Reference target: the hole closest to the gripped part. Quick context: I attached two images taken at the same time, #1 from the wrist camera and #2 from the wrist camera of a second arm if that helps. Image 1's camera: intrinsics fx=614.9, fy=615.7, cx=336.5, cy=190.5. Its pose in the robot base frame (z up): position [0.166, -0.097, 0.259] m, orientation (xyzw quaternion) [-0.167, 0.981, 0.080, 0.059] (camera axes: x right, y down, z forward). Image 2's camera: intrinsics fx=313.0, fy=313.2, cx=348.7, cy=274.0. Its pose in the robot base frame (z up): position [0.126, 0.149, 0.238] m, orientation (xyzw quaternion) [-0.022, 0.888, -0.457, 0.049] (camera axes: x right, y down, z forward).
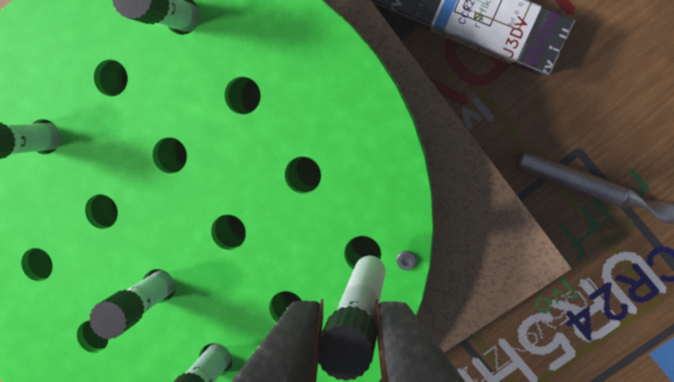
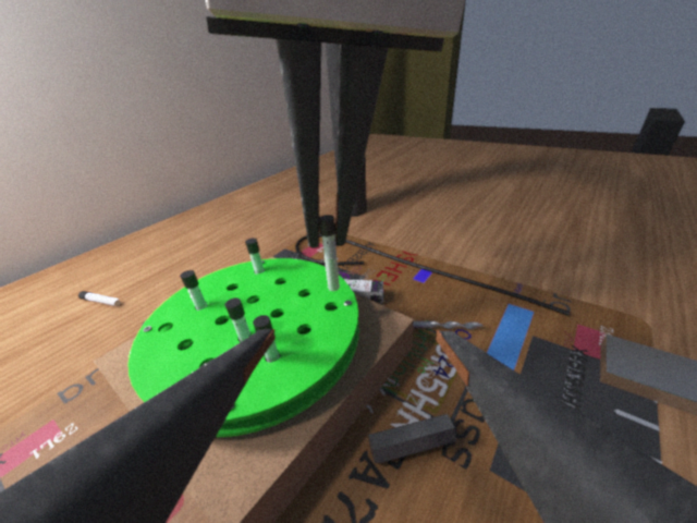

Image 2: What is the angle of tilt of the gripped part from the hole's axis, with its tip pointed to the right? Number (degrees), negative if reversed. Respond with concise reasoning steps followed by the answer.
Tip at [334, 288]
50 mm back along its center line: [328, 232]
If it were straight, that would be at [327, 232]
The difference has a component of 0.4 px to the right
At about 1.41 px/mm, that's 0.4 / 1.41 = 0.3 mm
Its rear end leans asin(0.3 / 50) = 0° that way
Answer: 0
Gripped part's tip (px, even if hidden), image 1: [370, 270]
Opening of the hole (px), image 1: [362, 254]
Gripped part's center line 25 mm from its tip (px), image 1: [362, 296]
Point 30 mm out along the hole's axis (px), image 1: [351, 279]
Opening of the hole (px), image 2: [331, 306]
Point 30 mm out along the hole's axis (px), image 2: [327, 277]
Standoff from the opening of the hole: 18.5 mm
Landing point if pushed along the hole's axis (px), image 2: [336, 305]
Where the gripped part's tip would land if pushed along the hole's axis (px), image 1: [375, 255]
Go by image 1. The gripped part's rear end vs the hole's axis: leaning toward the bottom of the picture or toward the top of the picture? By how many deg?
0 deg
